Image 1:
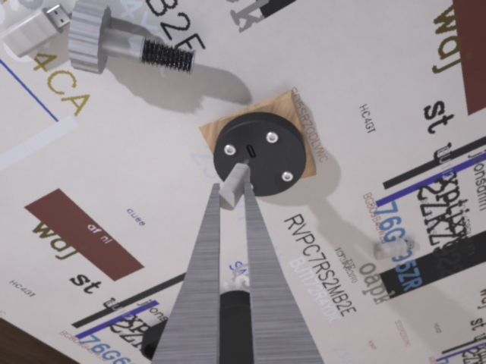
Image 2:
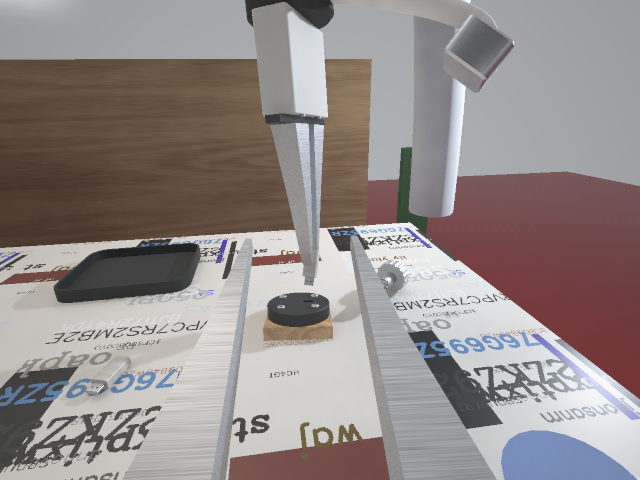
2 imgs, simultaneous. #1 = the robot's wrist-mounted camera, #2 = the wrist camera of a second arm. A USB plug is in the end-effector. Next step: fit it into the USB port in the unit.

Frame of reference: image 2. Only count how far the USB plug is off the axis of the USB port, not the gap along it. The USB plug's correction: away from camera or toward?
Toward the camera.

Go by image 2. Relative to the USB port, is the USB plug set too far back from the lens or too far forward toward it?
Too far back from the lens, 1.2 mm.

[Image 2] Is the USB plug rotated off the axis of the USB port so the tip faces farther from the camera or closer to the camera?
closer

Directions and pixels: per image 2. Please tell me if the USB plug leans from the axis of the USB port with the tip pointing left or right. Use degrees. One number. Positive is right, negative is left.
-8

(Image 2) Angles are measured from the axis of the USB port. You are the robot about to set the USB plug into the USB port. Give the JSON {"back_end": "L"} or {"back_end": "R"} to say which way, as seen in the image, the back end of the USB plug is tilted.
{"back_end": "R"}

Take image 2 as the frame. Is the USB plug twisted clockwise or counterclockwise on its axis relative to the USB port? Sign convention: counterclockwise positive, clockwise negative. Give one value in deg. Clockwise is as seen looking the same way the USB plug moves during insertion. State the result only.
-21

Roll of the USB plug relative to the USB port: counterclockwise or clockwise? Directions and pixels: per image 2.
clockwise

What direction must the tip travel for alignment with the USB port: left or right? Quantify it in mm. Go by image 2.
0.8 mm left
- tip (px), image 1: [247, 165]
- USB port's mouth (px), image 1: [251, 151]
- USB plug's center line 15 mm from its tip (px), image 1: [237, 182]
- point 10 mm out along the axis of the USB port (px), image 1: [250, 162]
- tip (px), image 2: [308, 285]
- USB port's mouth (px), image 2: [308, 301]
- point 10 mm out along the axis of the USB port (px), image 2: [307, 289]
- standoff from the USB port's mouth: 13.7 mm
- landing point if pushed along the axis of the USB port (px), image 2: [309, 300]
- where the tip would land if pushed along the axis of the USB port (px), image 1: [248, 151]
